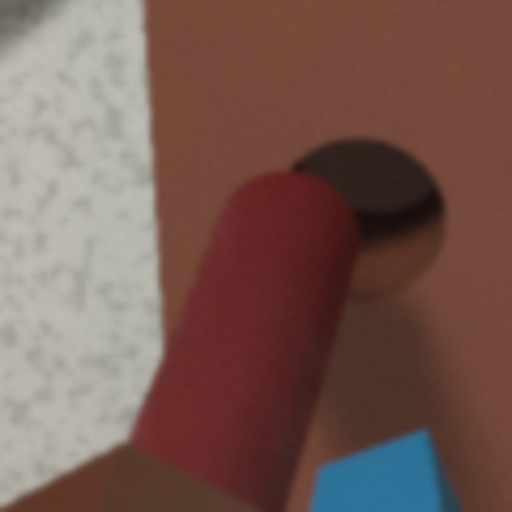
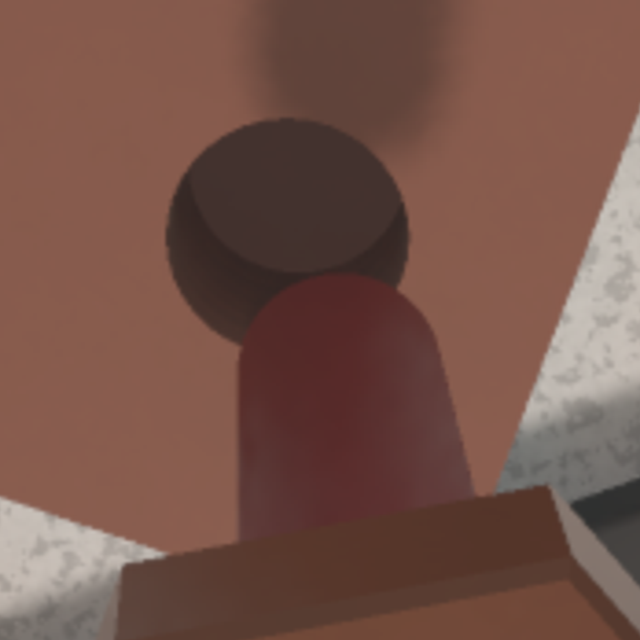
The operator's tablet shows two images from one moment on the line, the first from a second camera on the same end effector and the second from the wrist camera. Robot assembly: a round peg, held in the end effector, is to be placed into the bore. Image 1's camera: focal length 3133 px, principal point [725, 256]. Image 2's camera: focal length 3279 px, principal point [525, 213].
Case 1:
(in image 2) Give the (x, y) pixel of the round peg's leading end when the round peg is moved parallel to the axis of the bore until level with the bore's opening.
[342, 315]

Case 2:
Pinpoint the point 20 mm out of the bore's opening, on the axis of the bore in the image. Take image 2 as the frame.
[274, 328]

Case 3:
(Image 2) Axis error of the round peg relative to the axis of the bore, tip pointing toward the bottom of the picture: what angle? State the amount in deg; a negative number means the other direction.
0

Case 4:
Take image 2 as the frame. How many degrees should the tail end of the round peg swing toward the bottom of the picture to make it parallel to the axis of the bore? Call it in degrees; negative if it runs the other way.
0

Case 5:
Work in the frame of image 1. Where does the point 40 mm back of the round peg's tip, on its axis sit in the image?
[206, 476]

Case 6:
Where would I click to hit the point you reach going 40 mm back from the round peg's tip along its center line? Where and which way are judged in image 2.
[371, 625]

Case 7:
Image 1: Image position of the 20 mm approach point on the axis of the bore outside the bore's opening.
[342, 318]

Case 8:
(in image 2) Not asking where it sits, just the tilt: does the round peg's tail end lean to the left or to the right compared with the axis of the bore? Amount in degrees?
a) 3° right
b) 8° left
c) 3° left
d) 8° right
a

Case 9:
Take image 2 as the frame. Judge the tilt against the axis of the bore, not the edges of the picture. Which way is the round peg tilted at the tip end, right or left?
Left

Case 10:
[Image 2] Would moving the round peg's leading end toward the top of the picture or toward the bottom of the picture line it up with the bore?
up

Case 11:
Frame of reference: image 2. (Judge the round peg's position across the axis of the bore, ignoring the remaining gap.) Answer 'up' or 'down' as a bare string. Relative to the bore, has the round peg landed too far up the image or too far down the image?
down

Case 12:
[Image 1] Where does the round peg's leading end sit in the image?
[290, 232]

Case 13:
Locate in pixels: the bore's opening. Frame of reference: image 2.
[287, 238]

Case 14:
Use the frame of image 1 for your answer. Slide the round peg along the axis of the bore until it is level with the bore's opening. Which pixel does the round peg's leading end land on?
[302, 182]

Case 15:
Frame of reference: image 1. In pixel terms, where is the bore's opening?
[359, 219]

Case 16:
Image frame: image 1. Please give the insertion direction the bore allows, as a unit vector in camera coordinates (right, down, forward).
[-0.05, -0.35, 0.94]

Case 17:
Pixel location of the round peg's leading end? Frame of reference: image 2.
[339, 367]

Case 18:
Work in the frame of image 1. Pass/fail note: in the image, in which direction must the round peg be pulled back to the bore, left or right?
Right

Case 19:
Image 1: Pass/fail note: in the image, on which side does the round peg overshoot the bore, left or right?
Left

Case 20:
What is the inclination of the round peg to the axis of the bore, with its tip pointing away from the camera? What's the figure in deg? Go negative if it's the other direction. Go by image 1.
-2

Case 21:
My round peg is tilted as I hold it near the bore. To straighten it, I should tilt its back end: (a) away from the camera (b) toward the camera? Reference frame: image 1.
b
